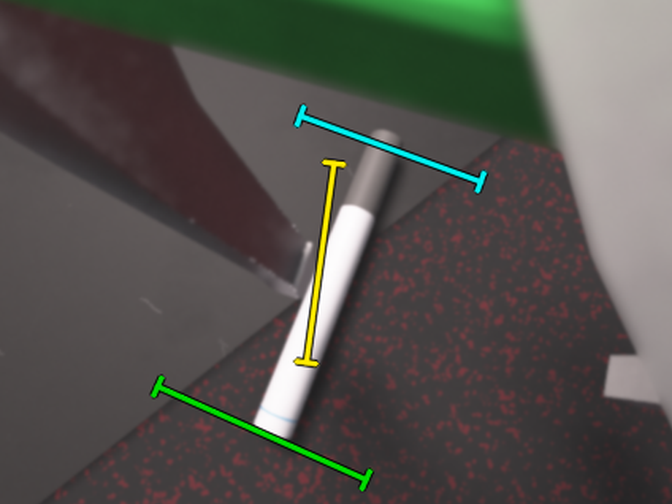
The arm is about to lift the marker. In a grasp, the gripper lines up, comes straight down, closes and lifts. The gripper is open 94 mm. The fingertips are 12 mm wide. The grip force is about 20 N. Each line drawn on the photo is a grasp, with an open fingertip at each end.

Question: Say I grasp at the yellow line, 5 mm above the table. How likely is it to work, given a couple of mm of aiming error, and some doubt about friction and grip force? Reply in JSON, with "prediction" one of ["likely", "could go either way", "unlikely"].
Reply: {"prediction": "unlikely"}
